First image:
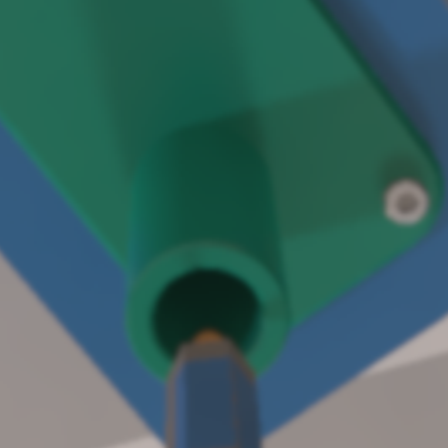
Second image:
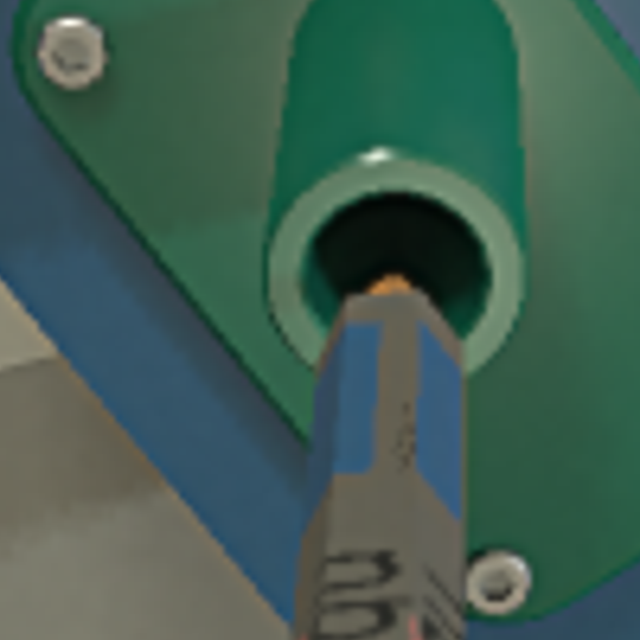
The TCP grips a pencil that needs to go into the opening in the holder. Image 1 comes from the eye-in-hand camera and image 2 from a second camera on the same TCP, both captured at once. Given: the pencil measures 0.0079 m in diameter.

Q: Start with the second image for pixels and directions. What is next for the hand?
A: It's lined up and straight, so slide it straight in.
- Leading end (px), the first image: [208, 334]
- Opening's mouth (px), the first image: [208, 320]
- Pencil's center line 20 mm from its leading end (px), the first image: [213, 427]
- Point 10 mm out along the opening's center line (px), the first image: [209, 363]
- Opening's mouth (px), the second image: [395, 278]
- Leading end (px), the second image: [394, 280]
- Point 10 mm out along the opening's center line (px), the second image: [392, 350]
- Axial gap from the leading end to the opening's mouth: 1.8 mm
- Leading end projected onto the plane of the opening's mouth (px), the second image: [394, 268]
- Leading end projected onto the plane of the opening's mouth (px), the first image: [208, 326]
